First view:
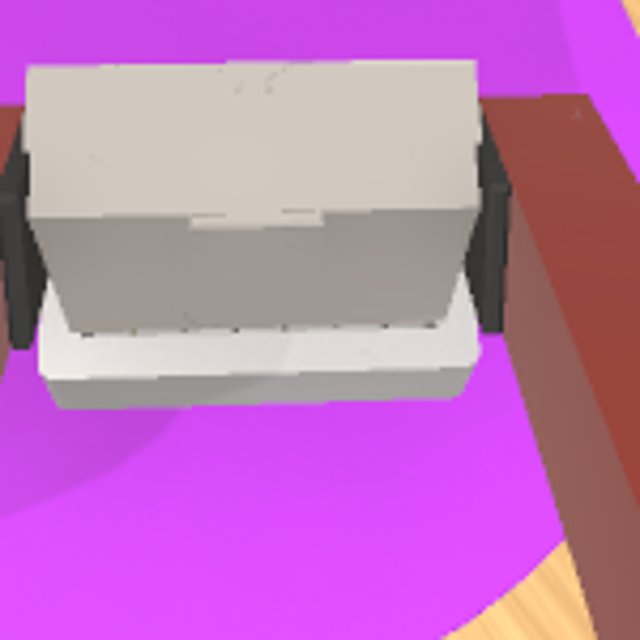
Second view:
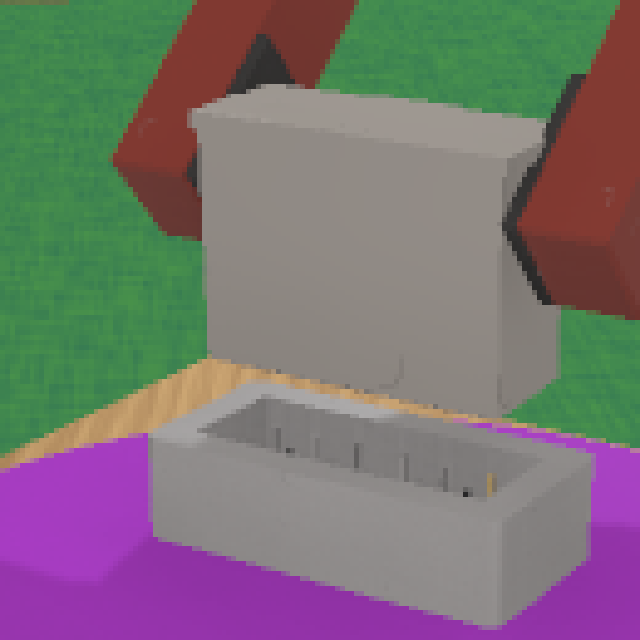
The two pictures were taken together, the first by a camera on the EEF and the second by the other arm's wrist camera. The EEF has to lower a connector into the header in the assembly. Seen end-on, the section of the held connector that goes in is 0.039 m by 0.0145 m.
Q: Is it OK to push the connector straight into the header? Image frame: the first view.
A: Not yet. Swing the connector's back end 2 deg towards the camera, pivoting on its leading end. Shift the connector 2.5 mm away from the camera. Then guide it straight in.
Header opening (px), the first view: [259, 270]
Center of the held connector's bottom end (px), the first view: [258, 264]
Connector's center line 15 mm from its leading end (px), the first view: [256, 205]
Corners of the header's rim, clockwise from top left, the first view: [84, 213], [427, 206], [436, 328], [81, 338]
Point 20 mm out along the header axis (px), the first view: [257, 201]
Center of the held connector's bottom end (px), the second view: [380, 369]
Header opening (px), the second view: [367, 445]
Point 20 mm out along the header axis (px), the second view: [368, 281]
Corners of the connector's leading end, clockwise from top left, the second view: [208, 359], [276, 322], [557, 380], [497, 422]
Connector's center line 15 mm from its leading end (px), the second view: [379, 246]
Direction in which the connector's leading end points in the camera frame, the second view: [0.03, 0.89, 0.46]
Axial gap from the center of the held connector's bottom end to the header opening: 8.7 mm
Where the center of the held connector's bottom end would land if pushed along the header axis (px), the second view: [379, 438]
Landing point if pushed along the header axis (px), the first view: [258, 291]

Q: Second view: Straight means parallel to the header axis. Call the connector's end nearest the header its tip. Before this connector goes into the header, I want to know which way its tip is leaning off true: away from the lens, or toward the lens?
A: Away from the lens

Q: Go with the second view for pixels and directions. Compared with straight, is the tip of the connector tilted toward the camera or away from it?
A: The tip is tilted 2° away from the camera.
